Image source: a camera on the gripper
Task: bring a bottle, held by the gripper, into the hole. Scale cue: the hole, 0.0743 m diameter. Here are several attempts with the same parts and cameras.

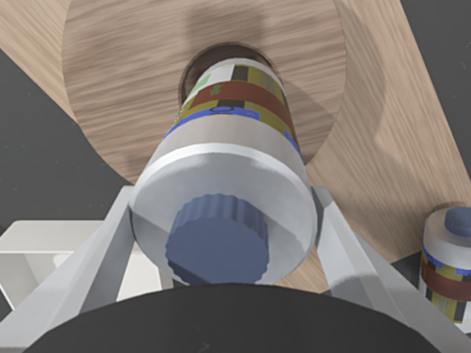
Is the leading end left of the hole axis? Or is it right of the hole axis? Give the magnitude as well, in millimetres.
right, 5.3 mm
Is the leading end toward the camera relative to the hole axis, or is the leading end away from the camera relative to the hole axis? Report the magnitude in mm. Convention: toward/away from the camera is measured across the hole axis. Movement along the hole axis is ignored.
away, 0.5 mm
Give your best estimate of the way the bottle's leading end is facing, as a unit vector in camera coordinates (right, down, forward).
[0.10, -0.54, 0.84]

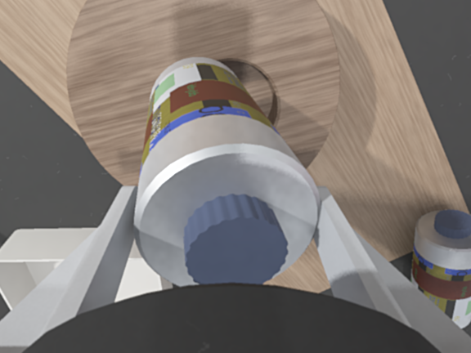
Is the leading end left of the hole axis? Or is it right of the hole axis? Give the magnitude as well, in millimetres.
left, 23.2 mm
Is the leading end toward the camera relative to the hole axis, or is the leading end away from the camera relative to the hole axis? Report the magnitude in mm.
toward, 11.1 mm
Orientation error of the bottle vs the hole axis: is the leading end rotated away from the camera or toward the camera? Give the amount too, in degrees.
0 deg
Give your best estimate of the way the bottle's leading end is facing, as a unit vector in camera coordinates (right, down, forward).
[-0.14, -0.54, 0.83]

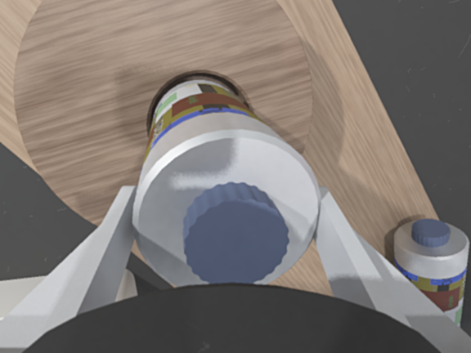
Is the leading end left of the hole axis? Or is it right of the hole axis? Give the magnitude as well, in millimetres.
left, 1.7 mm
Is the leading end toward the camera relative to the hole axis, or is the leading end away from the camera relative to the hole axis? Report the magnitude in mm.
toward, 1.3 mm
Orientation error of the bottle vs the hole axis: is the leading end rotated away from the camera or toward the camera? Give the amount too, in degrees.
0 deg
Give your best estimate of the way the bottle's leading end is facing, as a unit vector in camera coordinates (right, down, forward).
[-0.14, -0.42, 0.90]

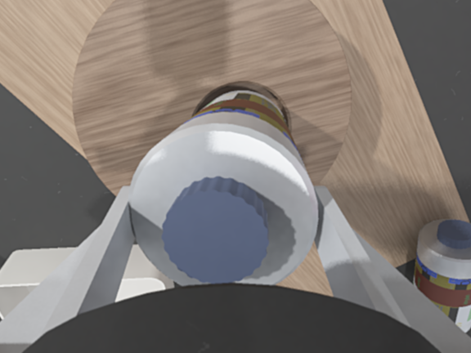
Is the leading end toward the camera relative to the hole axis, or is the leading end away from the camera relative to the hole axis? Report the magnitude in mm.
toward, 2.9 mm
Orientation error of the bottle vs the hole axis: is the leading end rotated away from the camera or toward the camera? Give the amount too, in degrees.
away, 14 deg
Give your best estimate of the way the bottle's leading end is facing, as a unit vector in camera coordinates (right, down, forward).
[0.12, -0.36, 0.92]

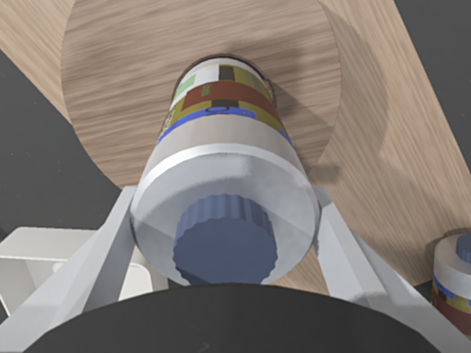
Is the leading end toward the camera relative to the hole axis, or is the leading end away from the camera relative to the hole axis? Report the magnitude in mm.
toward, 5.4 mm
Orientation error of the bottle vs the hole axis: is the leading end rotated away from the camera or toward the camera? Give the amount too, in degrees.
toward, 2 deg
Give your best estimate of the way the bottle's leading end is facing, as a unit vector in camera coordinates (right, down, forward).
[0.00, -0.54, 0.84]

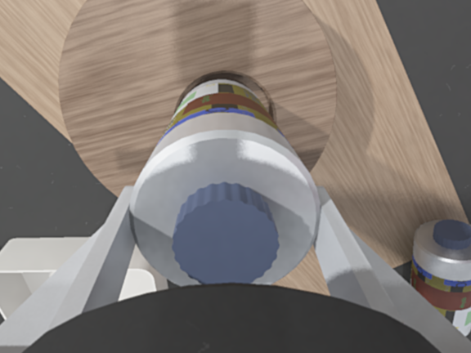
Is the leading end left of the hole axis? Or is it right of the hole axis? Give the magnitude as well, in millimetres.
left, 2.9 mm
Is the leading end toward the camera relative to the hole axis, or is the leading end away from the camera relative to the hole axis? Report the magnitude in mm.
toward, 3.6 mm
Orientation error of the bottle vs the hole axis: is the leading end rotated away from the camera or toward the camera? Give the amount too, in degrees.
away, 7 deg
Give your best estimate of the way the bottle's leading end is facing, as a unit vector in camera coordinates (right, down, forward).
[0.00, -0.43, 0.90]

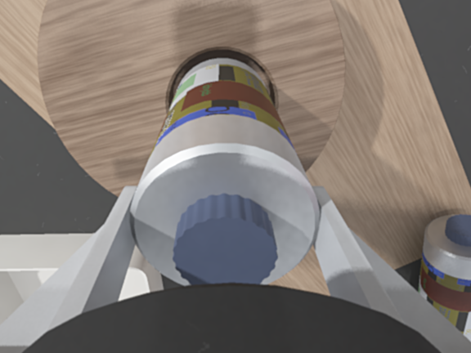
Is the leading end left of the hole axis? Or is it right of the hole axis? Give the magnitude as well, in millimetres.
0.0 mm
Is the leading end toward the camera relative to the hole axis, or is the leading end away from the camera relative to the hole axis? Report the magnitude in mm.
0.0 mm
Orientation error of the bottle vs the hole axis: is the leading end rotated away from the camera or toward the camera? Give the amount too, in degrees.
0 deg
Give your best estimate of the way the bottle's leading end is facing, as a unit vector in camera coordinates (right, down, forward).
[0.00, -0.54, 0.84]

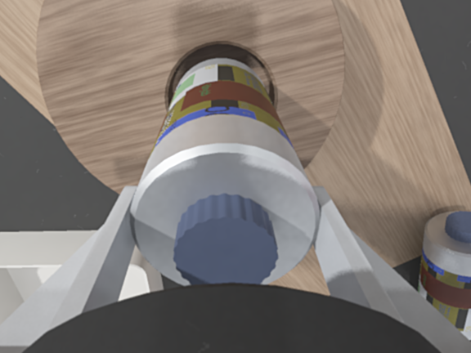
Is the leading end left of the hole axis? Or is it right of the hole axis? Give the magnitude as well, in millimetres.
left, 0.3 mm
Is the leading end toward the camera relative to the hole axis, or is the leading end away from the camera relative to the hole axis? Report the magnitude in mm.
away, 3.0 mm
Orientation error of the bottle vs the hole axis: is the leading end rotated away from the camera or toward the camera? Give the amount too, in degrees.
0 deg
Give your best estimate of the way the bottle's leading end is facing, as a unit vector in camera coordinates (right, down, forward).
[-0.01, -0.54, 0.84]
